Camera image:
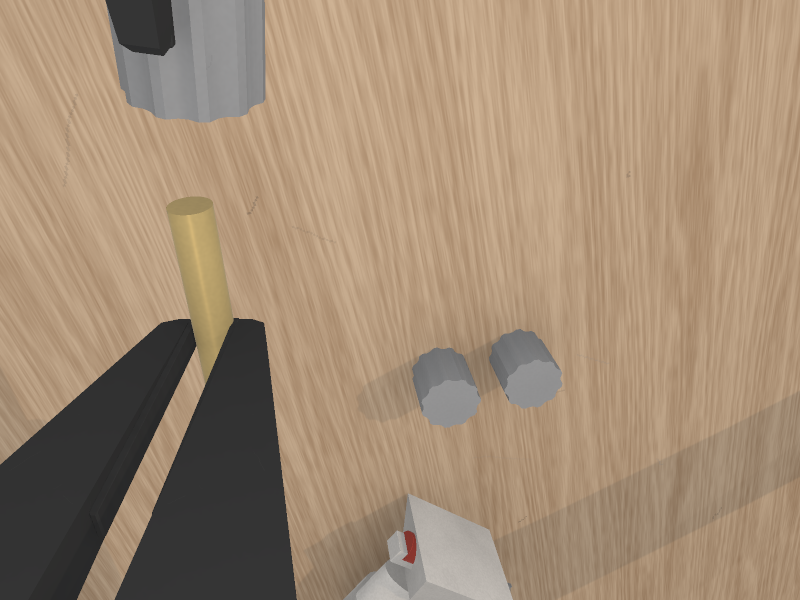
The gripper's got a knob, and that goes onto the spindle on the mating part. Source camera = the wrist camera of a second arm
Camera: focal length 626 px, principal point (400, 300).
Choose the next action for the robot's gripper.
Swing the knob's rear end 4° left and 11° away from the camera, pivoting on its leading end. Move the knob 0.4 cm left and 0.2 cm away from the camera. Then guide it straight on.
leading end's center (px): (195, 89)
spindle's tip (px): (189, 205)
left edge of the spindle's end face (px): (166, 208)
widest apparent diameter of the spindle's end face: 47 px
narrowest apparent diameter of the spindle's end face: 18 px
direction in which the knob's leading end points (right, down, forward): [-0.13, 0.73, 0.67]
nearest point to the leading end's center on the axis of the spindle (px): (166, 88)
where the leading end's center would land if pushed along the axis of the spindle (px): (216, 207)
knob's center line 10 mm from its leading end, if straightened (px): (182, 11)
